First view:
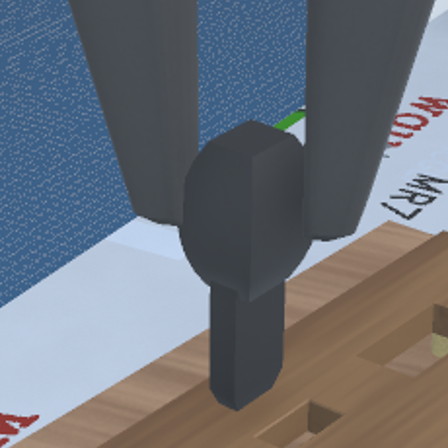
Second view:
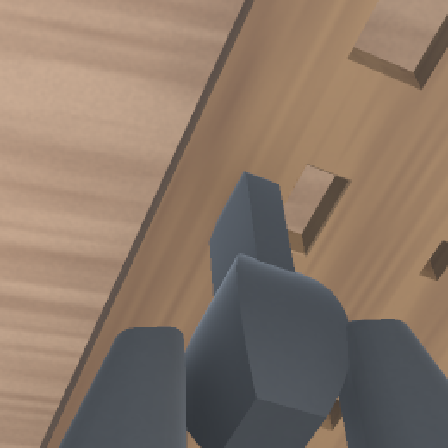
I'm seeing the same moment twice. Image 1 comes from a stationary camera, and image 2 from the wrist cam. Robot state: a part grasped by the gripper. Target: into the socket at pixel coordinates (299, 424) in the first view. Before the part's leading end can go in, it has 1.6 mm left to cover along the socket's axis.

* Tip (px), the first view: (245, 395)
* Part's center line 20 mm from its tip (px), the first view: (248, 265)
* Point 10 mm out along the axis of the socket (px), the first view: (301, 359)
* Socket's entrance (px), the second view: (306, 212)
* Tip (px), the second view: (242, 199)
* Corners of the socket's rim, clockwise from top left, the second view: (307, 165), (348, 181), (305, 255), (265, 241)
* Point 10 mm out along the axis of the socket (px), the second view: (315, 258)
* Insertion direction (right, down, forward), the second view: [-0.05, -0.59, 0.80]
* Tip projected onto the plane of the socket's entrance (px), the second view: (241, 192)
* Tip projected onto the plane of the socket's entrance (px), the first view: (245, 405)
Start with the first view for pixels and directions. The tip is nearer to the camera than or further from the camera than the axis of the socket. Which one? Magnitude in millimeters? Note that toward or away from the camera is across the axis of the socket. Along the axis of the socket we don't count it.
4.7 mm further
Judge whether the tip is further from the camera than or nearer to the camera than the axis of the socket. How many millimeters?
4.7 mm further
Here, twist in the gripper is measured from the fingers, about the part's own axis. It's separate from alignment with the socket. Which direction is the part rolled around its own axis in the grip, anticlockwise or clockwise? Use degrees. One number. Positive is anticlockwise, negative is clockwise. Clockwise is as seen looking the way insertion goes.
-25
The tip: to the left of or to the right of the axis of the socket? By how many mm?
7.3 mm left
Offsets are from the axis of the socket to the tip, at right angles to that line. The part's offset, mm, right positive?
-7.3 mm
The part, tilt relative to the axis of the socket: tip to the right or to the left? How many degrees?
0 deg
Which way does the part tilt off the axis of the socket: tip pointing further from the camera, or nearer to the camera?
Further
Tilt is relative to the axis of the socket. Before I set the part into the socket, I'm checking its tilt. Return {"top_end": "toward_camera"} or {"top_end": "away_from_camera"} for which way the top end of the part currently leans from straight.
{"top_end": "toward_camera"}
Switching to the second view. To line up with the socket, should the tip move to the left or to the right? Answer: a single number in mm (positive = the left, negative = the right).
-7.5
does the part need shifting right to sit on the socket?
yes
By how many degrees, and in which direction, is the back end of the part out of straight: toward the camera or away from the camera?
2°, away from the camera
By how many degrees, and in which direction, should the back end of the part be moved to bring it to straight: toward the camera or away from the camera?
2°, toward the camera
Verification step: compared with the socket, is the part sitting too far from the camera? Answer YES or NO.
NO
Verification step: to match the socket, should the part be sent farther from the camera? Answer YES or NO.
YES
